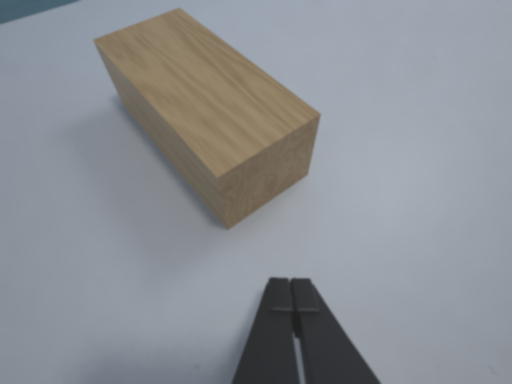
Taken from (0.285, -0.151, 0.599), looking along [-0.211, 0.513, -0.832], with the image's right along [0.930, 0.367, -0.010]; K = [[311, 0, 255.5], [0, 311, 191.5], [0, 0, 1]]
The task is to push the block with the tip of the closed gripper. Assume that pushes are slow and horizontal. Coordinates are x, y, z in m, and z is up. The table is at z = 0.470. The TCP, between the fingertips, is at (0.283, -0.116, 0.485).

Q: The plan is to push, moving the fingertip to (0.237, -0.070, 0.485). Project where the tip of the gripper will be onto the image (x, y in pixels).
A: (226, 163)

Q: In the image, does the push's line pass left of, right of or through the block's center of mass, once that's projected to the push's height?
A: Through it

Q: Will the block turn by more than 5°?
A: No
